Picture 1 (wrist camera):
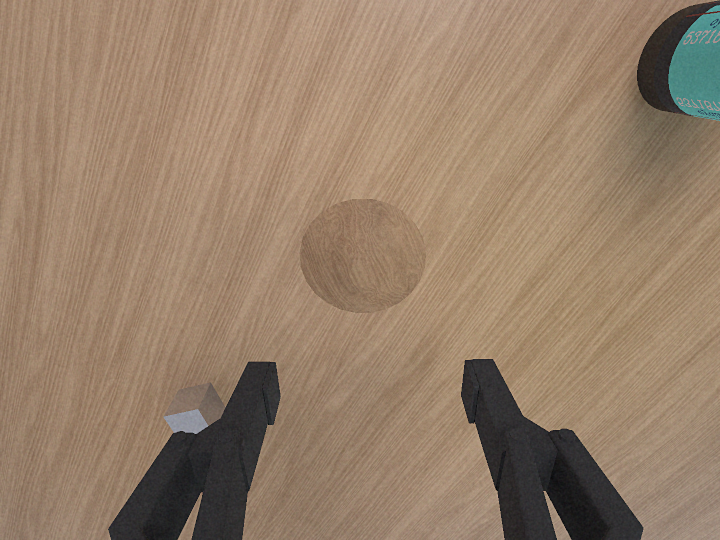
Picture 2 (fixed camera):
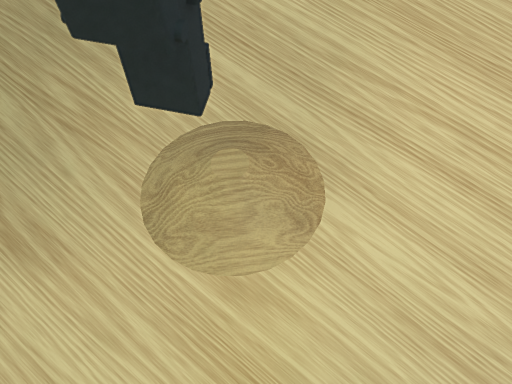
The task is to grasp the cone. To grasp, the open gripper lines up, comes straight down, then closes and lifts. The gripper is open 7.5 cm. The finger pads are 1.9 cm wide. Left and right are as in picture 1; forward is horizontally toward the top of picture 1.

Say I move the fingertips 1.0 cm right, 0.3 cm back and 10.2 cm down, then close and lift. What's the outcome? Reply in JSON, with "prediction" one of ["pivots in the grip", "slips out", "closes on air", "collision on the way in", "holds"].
{"prediction": "slips out"}

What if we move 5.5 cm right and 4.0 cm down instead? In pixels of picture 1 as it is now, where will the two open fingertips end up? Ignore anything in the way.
[404, 324] and [558, 323]

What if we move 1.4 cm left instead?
[243, 379] and [427, 377]
